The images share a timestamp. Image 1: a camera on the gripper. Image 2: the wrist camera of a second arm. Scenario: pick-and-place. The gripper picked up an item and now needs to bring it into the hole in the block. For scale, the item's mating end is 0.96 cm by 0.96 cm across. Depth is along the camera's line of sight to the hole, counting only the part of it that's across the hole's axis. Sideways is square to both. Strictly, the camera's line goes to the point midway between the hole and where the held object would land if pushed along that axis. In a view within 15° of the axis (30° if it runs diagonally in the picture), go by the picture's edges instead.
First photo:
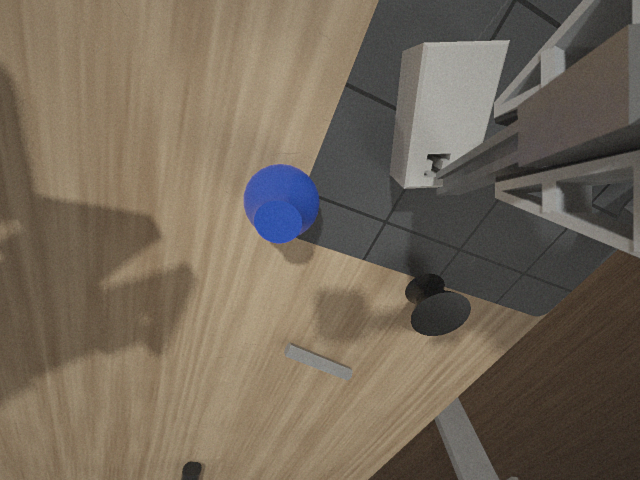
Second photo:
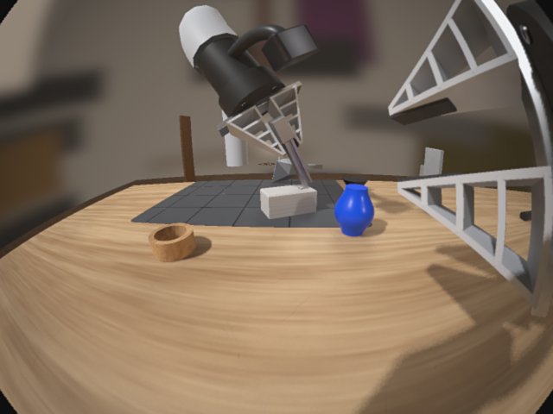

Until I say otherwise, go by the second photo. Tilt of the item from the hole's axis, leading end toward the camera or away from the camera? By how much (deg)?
away, 20 degrees

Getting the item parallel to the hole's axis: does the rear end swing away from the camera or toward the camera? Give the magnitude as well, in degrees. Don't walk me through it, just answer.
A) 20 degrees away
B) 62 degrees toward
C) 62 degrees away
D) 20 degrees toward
A

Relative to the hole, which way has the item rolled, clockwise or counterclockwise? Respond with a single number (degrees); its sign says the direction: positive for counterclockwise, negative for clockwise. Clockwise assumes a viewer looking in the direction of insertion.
0

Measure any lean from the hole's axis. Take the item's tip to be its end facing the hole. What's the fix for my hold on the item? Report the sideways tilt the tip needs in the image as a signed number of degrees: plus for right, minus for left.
-22°

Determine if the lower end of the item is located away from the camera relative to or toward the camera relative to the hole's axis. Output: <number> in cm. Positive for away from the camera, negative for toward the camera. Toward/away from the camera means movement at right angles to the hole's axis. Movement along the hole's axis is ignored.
0.67

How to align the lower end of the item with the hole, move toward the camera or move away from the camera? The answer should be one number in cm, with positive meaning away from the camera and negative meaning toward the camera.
-0.67
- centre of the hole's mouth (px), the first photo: (436, 165)
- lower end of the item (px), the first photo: (447, 184)
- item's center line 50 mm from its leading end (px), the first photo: (532, 143)
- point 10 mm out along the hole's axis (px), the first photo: (448, 172)
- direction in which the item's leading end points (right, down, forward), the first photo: [0.08, -0.02, 1.00]
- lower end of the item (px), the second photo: (307, 183)
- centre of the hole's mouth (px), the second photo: (303, 188)
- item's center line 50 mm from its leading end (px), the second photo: (288, 144)
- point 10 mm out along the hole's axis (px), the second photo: (303, 179)
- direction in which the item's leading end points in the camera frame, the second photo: [0.44, 0.72, 0.54]
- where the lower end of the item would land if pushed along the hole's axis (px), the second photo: (307, 186)
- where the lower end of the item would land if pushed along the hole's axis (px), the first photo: (442, 181)

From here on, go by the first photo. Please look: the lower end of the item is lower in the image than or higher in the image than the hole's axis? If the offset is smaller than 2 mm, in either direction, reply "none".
lower
